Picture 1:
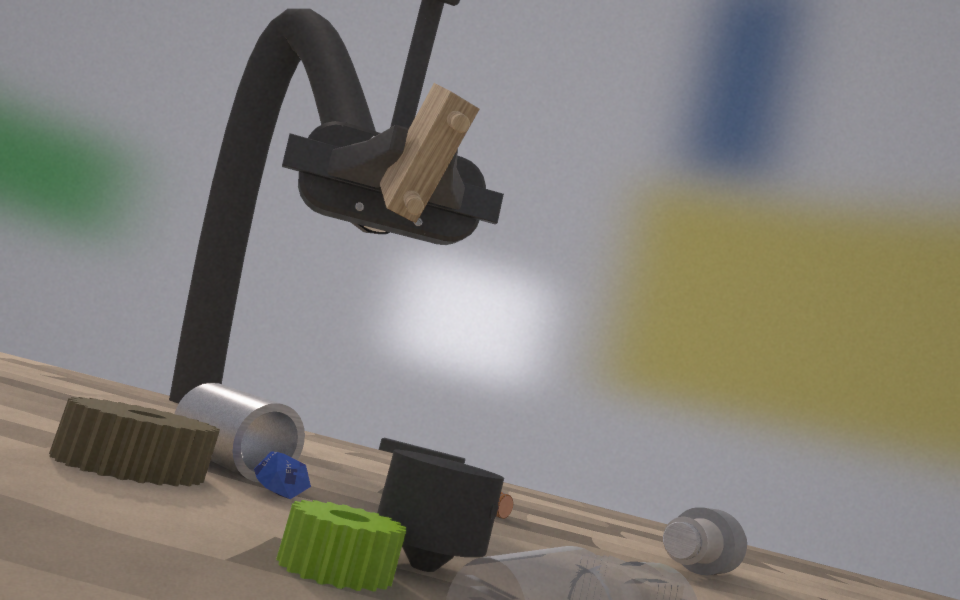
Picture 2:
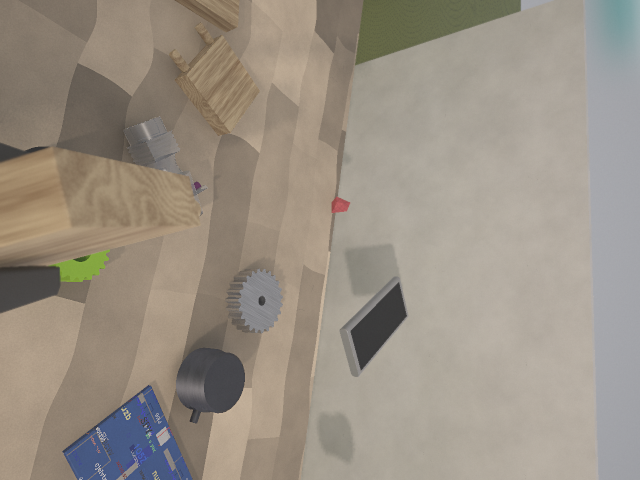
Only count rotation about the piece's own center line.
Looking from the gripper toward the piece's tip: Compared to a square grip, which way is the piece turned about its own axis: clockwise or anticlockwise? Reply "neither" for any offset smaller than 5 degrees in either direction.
anticlockwise
